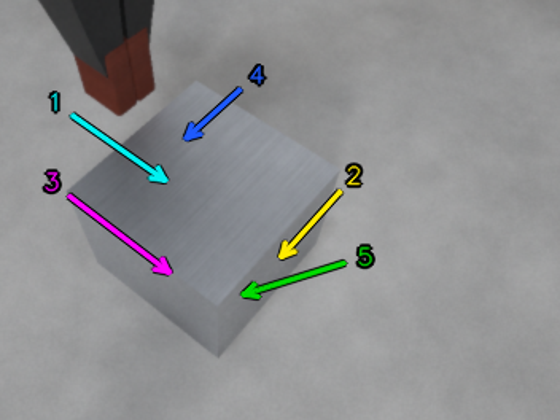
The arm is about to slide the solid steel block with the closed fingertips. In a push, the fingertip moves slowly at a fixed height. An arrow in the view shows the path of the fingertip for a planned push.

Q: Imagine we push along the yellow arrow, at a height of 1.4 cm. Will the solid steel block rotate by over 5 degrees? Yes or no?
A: Yes
